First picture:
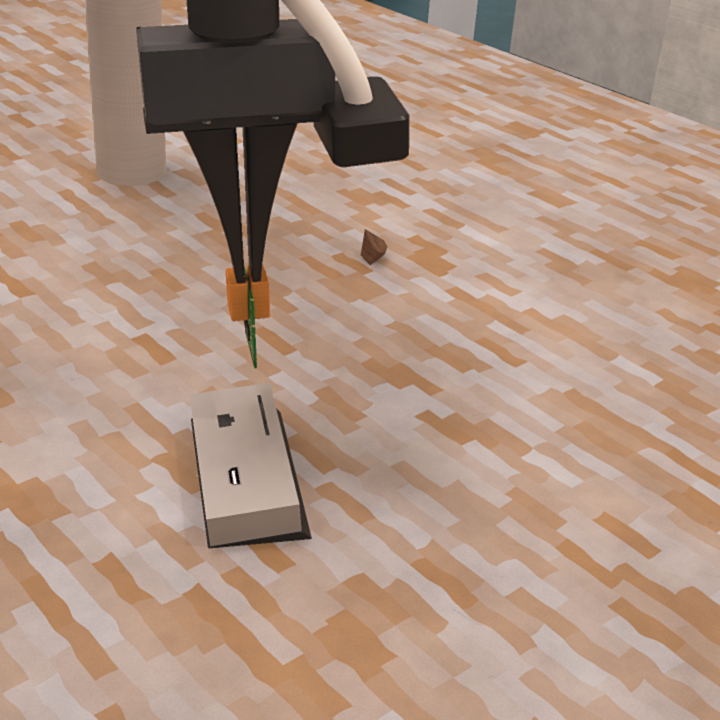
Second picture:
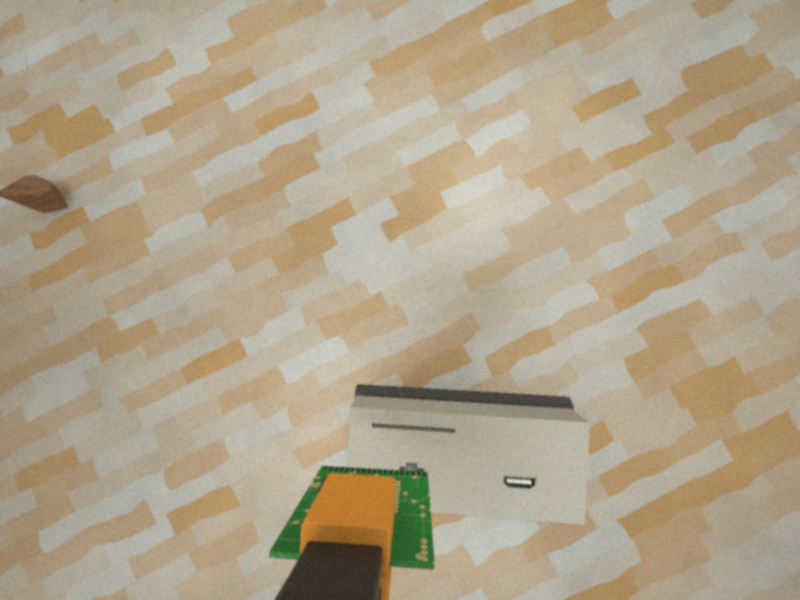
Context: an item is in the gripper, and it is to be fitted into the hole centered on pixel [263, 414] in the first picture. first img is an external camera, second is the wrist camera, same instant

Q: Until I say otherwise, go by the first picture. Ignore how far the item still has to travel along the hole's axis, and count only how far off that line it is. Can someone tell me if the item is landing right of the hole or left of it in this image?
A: It's landing left of it.
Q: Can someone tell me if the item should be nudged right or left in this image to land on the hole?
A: It should be nudged right.
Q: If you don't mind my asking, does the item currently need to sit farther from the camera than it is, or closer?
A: closer
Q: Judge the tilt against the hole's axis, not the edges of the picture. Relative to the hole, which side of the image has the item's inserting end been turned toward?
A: Left
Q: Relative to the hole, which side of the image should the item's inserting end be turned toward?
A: Right
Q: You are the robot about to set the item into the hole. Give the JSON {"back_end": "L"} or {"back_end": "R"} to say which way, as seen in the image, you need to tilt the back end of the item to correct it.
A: {"back_end": "L"}
